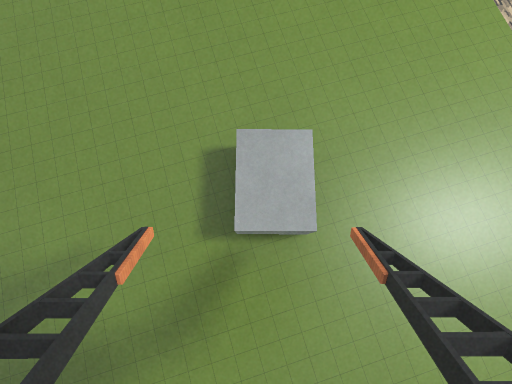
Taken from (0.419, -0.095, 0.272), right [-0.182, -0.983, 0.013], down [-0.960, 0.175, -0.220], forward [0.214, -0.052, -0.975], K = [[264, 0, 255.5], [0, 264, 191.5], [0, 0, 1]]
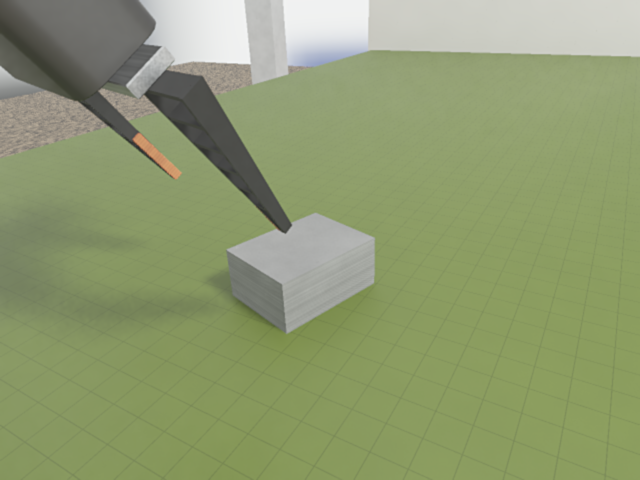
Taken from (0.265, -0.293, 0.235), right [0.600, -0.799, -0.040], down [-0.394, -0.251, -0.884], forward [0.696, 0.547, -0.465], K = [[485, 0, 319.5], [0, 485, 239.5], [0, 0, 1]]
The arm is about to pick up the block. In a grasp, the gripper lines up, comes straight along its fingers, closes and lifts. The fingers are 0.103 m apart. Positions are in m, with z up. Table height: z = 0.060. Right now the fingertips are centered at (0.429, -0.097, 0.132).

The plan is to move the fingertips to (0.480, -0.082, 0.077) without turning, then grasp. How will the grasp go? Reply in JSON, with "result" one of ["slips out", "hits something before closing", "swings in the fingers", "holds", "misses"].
{"result": "hits something before closing"}

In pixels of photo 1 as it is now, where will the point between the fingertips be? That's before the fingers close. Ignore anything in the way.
(221, 174)

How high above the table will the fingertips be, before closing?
0.017 m

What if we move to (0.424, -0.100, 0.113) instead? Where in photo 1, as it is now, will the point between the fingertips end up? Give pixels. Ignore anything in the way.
(259, 242)

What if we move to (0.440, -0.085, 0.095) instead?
(231, 223)
